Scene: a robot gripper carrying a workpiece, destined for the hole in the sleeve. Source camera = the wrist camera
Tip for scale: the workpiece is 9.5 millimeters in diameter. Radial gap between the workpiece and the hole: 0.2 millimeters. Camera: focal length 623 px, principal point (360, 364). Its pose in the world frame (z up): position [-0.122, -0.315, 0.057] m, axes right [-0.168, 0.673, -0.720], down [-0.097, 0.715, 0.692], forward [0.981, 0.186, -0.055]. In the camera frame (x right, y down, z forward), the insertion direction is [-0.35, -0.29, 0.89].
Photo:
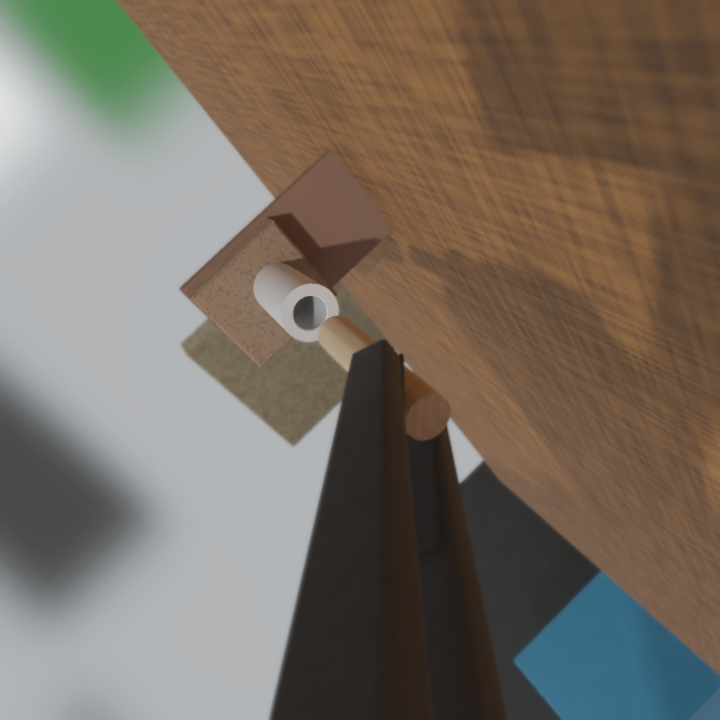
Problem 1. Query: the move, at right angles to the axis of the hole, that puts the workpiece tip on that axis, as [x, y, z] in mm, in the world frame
[0.0, 0.0, -0.1]
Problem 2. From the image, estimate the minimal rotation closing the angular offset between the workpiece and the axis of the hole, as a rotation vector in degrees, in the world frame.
[0, -1, 6]
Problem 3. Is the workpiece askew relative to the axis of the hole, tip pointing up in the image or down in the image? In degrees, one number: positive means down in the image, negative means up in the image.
-5
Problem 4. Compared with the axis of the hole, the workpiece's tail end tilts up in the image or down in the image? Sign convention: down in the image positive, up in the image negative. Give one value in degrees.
5
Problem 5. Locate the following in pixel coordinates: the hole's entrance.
(310, 313)
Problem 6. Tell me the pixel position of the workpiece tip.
(335, 333)
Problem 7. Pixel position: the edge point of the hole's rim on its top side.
(310, 296)
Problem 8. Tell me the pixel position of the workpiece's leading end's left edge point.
(317, 335)
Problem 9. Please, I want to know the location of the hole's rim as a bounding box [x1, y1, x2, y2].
[293, 296, 327, 329]
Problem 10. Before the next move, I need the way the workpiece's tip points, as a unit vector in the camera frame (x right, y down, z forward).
[-0.40, -0.37, 0.84]
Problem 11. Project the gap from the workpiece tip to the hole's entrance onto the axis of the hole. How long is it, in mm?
23 mm
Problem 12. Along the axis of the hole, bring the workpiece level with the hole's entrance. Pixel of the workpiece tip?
(310, 313)
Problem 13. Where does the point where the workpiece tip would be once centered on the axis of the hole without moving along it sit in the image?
(336, 333)
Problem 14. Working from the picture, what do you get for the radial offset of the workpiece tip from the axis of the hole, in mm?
0 mm
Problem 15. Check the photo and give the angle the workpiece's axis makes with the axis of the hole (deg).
6°
